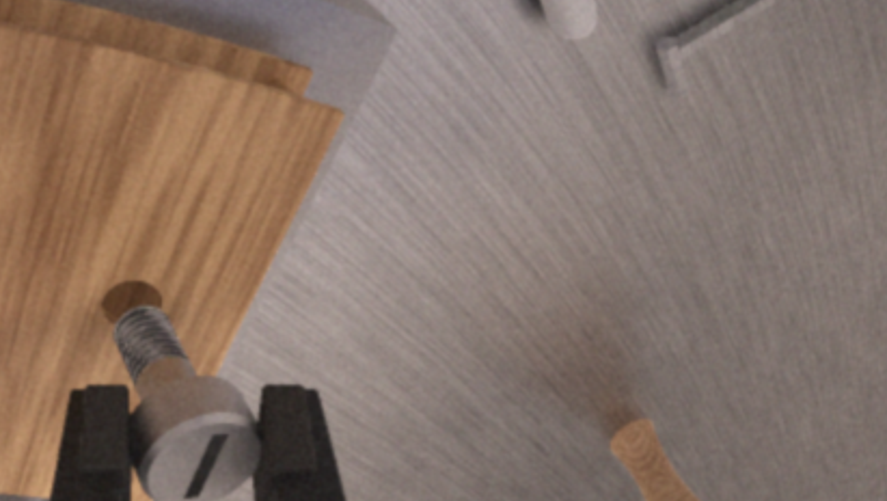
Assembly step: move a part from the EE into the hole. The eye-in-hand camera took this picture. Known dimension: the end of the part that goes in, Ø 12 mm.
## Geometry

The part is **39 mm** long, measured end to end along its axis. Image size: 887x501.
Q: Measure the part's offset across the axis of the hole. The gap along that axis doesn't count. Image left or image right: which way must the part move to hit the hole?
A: Image left
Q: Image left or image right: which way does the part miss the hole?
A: Image right
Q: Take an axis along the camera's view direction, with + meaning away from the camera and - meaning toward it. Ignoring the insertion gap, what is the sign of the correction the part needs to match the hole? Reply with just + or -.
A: -
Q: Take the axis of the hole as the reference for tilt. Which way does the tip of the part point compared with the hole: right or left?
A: Left
